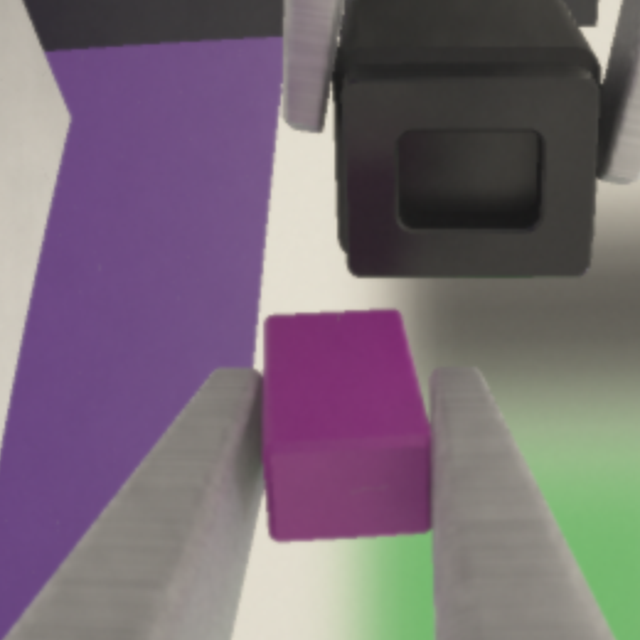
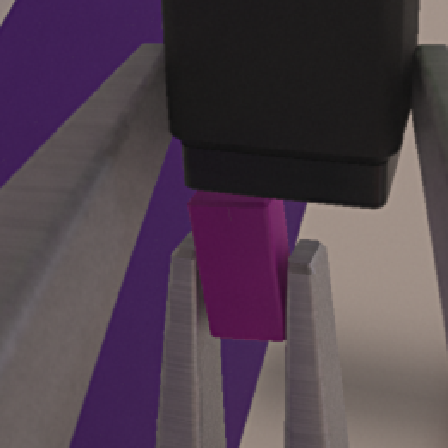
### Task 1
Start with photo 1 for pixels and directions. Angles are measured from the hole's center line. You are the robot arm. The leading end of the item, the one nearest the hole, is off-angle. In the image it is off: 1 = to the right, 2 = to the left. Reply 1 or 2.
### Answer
2
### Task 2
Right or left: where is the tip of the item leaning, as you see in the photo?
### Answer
left
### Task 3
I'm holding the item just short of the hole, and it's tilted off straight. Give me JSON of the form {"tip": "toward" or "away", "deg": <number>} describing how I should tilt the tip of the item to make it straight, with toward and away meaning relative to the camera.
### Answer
{"tip": "toward", "deg": 3}
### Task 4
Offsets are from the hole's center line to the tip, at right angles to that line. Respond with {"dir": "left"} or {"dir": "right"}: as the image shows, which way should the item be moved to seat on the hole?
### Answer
{"dir": "right"}
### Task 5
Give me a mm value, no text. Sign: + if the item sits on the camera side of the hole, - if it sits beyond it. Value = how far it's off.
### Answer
-14.2
